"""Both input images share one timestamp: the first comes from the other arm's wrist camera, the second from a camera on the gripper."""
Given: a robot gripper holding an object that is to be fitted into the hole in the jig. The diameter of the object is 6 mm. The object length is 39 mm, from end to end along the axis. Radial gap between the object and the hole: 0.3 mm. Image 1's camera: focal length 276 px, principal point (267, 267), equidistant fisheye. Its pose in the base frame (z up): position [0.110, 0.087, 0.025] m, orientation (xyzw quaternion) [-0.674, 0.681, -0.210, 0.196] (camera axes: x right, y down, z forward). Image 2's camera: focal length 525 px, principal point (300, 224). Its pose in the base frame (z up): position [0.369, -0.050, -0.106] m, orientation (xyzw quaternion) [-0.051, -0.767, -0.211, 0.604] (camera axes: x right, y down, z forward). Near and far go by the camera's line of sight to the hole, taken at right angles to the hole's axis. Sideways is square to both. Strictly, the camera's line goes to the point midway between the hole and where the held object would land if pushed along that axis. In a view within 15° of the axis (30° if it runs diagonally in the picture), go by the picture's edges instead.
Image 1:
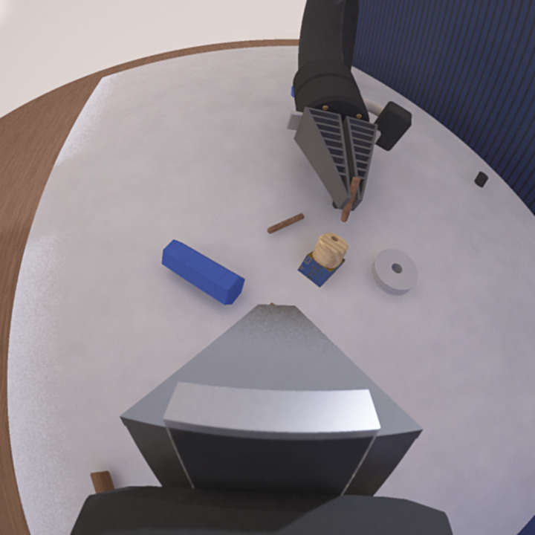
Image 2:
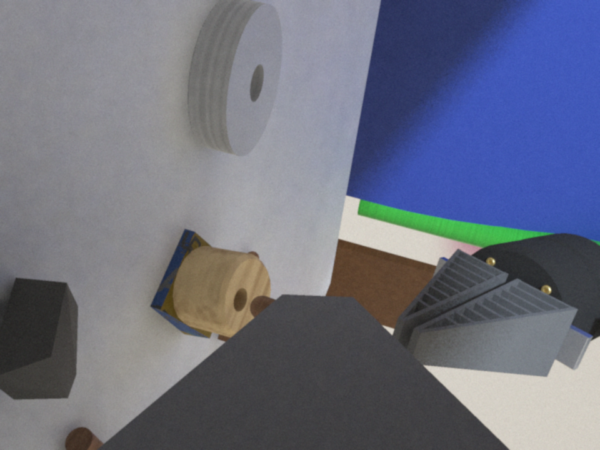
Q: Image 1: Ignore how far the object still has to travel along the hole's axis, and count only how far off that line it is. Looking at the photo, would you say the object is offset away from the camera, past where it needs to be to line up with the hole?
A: Yes
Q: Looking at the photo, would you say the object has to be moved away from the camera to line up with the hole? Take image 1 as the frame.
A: No
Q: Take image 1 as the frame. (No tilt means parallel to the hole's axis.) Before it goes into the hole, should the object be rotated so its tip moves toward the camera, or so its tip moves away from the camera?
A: It should be rotated so its tip moves away from the camera.
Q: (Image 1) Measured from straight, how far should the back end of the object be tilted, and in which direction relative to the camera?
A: 3°, toward the camera
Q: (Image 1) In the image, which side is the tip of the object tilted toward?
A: Right
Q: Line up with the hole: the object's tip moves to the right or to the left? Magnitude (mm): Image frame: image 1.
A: left, 0.2 mm
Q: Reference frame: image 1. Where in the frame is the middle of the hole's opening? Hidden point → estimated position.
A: (334, 238)
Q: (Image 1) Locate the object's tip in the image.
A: (343, 221)
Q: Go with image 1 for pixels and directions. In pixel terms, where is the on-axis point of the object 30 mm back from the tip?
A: (353, 188)
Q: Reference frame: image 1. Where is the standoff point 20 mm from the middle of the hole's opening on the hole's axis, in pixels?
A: (344, 218)
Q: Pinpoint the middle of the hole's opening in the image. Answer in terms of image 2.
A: (240, 299)
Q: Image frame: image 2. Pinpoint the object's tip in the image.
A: (252, 304)
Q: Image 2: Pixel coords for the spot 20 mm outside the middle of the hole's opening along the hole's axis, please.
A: (303, 314)
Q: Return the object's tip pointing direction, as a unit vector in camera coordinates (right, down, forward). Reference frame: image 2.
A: [-0.83, -0.22, 0.51]
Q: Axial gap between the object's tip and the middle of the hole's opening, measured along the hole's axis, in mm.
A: 11.3 mm
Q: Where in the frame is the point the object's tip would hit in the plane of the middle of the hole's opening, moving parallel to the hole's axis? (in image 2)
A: (216, 295)
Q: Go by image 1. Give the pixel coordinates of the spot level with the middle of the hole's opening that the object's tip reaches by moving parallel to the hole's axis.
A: (338, 232)
